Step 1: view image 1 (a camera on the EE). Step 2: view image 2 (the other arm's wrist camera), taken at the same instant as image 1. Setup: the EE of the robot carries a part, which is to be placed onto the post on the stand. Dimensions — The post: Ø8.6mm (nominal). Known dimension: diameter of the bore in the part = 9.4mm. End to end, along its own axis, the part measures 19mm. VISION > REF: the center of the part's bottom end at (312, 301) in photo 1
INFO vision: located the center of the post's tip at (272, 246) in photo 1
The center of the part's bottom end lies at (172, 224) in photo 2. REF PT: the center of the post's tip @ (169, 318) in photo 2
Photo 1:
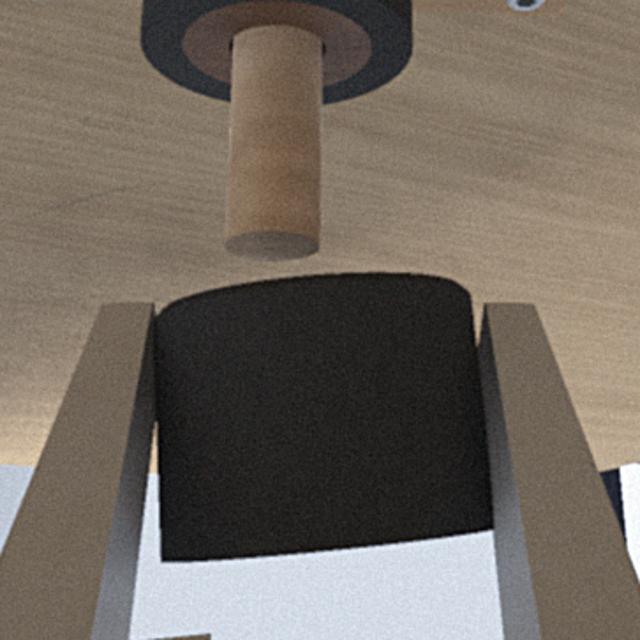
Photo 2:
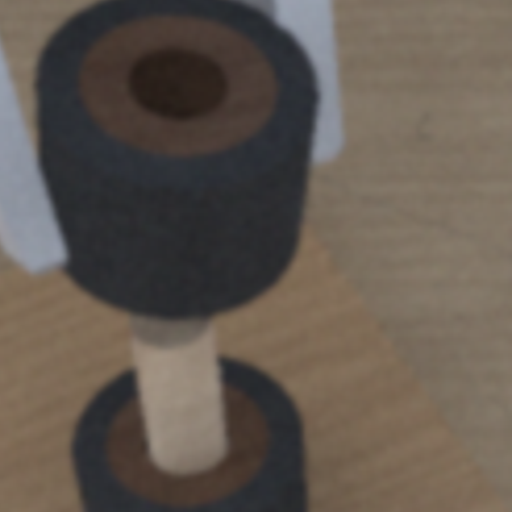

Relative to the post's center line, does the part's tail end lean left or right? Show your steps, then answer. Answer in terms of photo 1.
Leading end at (312, 301)
10 mm back along its center line: (322, 425)
If it were straight, that would be at (311, 424)
The difference has a component of 10.8 px right
At about 12.5 px/mm, that's 10.8 / 12.5 = 0.9 mm
Its tail end leans asin(0.9 / 10) = 5° that way, so its leading end points left
Final answer: right

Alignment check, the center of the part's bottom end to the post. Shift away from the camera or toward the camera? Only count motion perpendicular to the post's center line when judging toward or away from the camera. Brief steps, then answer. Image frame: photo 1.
Photo 1: leading end at (312, 301), post at (272, 246)
Photo 2: leading end at (172, 224), post at (169, 318)
Let g be the gap along the axis, d the offset away from photo 1's camera, and s the offset to the right in photo 1
s ≈ 3.6 mm
In photo 1 it looks 4.5 mm out along the axis: 0.95 g + 0.32 d - 0.01 s = 4.5
In photo 2 it looks 9.3 mm out along the axis: 0.69 g - 0.69 d + 0.23 s = 9.3
Solving: g = 6.7 mm, d = -5.6 mm
Final answer: away

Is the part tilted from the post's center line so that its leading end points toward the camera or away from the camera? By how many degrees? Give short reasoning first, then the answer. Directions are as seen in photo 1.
Leading end at (312, 301)
10 mm back along its center line: (322, 425)
If it were straight, that would be at (311, 424)
The difference has a component of 2.7 px away from the camera
At about 2.32 px/mm, that's 2.7 / 2.32 = 1.2 mm
Its tail end leans asin(1.2 / 10) = 7° that way, so its leading end points toward the camera
Final answer: toward, 7°

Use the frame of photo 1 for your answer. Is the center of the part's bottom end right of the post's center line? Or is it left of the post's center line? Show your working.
Leading end at (312, 301), post at (272, 246)
Gap along the axis ≈ 6.7 mm
Pushed straight on, it lands at (313, 225)
Its miss has a component of 40.8 px right
Scale that way ≈ 11.45 px/mm
Offset = 40.8 / 11.45 = 3.6 mm
Final answer: right

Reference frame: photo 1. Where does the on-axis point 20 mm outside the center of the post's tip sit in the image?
(266, 477)

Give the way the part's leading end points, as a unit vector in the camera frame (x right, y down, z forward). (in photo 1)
[-0.09, -0.95, 0.30]

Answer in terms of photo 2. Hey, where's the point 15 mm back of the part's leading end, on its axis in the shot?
(176, 115)

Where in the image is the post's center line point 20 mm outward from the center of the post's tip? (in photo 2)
(148, 170)

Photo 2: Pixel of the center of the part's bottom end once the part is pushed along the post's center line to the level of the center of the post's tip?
(178, 271)

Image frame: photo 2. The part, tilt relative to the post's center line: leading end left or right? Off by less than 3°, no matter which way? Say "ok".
left

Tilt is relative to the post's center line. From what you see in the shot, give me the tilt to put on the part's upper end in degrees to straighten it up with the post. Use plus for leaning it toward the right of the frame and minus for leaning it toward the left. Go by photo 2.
-7°
